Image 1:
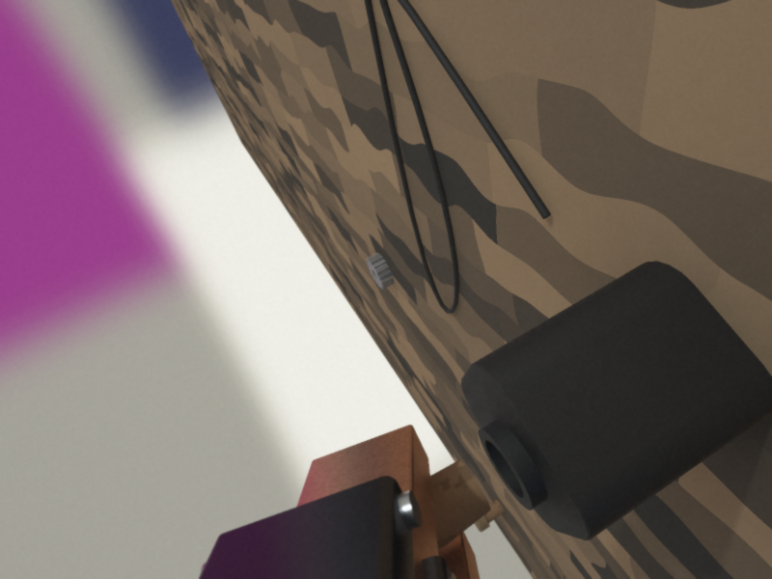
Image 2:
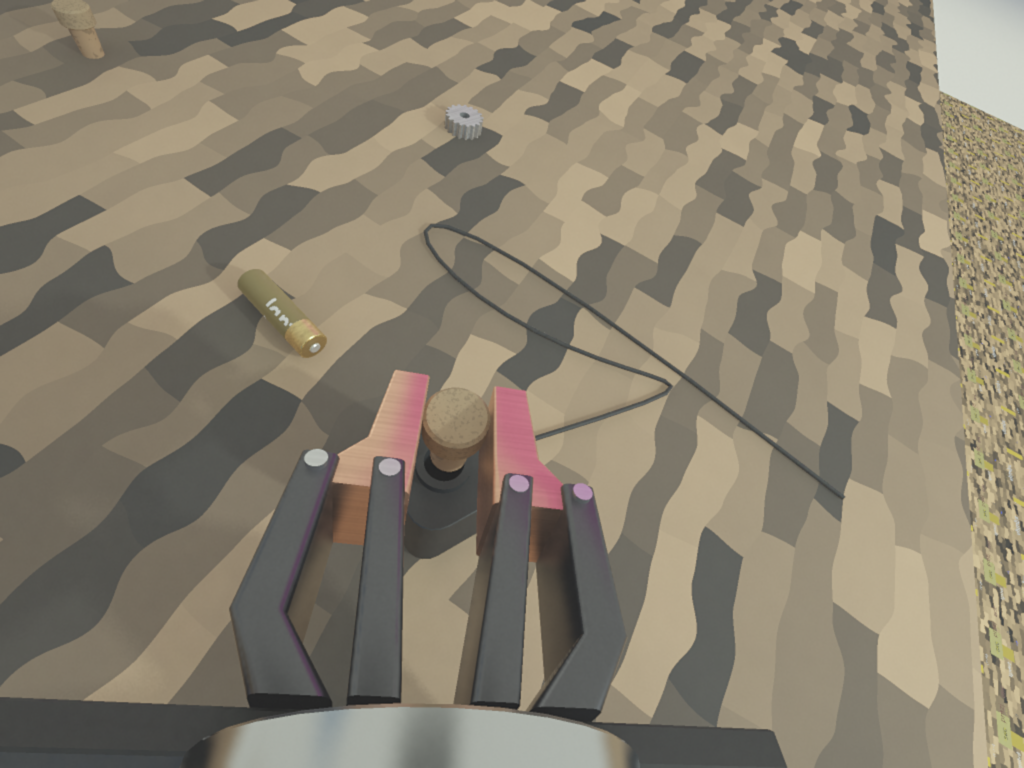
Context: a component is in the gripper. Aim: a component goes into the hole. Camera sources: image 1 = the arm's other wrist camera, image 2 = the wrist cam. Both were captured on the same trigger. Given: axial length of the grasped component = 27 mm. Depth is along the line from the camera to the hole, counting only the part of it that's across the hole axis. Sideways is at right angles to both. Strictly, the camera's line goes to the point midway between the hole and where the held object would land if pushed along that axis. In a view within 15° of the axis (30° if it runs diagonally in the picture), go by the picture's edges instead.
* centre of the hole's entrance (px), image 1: [503, 468]
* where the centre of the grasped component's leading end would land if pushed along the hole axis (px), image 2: [446, 462]
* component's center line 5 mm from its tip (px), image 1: [454, 497]
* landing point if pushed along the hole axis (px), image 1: [502, 466]
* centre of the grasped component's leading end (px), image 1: [474, 484]
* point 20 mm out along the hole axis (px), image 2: [450, 436]
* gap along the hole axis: 7.3 mm
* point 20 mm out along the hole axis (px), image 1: [424, 519]
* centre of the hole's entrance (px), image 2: [444, 461]
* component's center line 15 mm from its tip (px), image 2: [453, 434]
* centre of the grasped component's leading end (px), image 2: [448, 454]
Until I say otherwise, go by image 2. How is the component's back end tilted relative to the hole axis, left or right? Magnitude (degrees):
left, 1 degree
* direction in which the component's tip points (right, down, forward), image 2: [-0.19, 0.52, 0.83]
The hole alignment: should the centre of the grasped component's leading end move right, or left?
left
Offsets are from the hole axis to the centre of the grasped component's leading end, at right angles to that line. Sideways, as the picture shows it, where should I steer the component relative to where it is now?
Further left
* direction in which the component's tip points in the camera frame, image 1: [0.86, -0.48, 0.17]
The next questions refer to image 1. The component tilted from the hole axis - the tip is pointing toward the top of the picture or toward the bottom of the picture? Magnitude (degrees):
up, 1 degree
